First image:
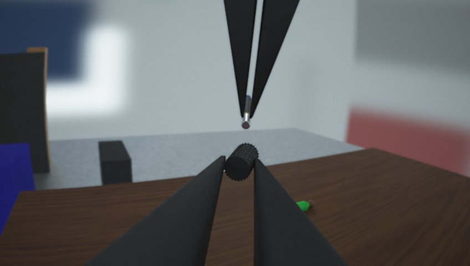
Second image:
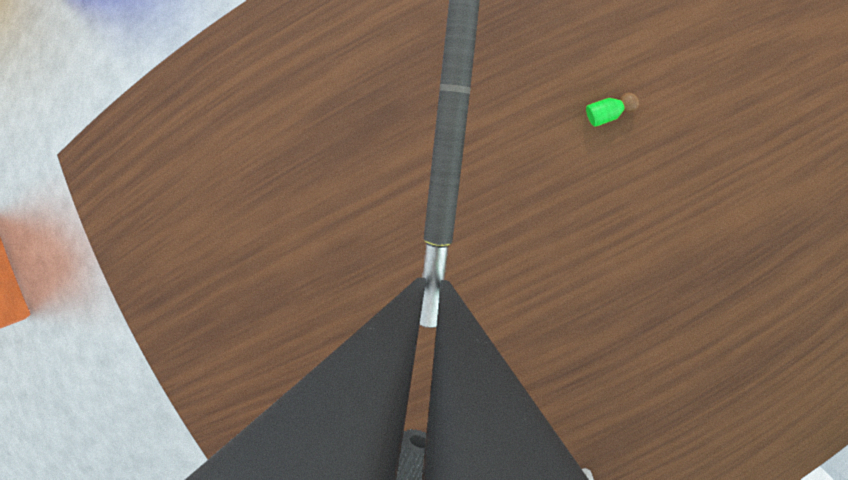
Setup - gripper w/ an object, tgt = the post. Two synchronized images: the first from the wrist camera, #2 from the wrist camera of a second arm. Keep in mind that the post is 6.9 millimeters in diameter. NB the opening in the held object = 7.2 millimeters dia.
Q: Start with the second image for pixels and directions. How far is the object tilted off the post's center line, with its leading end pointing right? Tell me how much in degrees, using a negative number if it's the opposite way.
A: 13

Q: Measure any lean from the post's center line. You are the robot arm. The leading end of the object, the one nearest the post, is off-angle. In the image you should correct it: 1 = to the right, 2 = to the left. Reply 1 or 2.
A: 2

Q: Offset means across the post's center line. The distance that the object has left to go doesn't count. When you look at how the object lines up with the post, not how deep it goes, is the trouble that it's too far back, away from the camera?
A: Yes

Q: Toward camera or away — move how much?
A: 3.3 mm toward the camera.

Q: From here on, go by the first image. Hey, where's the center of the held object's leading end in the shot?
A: [247, 154]

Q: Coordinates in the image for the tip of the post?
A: [245, 125]

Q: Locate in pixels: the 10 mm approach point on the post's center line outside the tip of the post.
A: [245, 128]

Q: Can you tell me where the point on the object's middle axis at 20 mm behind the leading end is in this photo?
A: [238, 167]

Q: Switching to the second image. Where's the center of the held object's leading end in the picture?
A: [419, 441]

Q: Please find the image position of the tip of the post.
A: [428, 324]

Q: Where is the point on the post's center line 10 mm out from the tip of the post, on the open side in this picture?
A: [424, 351]

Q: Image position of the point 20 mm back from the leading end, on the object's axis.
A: [402, 477]

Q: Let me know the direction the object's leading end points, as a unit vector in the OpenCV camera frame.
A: [0.32, -0.91, -0.25]

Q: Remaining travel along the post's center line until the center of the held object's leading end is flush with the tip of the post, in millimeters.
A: 50.2 mm

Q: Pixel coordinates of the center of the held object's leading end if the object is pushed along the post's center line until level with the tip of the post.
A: [434, 320]

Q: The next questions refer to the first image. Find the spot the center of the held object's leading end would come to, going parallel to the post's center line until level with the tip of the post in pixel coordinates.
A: [247, 129]

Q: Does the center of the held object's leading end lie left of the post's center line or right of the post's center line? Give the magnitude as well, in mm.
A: Right, 1.8 mm

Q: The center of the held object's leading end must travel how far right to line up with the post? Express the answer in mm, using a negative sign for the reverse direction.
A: -1.8
